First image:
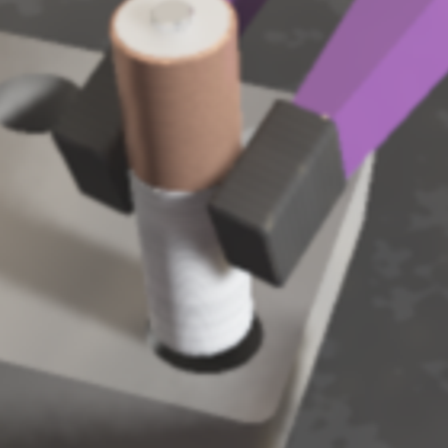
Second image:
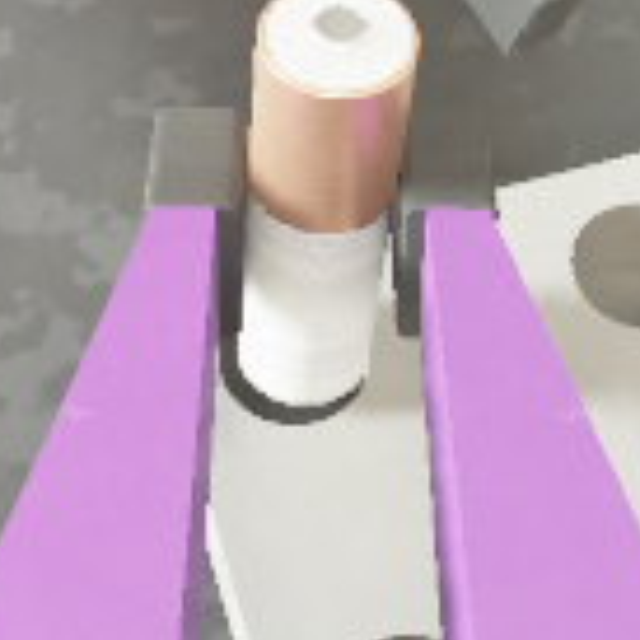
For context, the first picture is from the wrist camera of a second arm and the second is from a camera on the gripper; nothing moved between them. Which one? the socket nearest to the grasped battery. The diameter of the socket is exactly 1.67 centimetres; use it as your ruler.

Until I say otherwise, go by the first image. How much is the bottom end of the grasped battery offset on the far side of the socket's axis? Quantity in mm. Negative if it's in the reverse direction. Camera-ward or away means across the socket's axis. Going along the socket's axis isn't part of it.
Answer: 1

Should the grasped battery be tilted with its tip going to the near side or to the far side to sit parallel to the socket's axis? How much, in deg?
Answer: 3° to the near side

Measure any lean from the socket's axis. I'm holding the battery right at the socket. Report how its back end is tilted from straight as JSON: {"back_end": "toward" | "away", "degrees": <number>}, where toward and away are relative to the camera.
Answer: {"back_end": "toward", "degrees": 3}

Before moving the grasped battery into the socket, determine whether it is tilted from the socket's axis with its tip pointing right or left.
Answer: Right

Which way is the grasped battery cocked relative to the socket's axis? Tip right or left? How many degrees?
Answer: 6° right

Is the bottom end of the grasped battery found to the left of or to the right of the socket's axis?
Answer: Left
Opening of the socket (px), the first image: [204, 331]
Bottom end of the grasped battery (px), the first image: [200, 317]
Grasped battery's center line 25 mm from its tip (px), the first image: [188, 185]
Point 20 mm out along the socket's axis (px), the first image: [210, 224]
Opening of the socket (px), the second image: [294, 356]
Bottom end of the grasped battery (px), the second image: [303, 351]
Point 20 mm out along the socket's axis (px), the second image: [294, 263]
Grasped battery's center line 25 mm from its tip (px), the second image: [319, 210]
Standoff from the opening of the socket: 2 mm
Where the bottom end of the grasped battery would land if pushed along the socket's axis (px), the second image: [303, 359]
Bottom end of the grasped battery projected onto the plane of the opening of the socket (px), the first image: [200, 327]
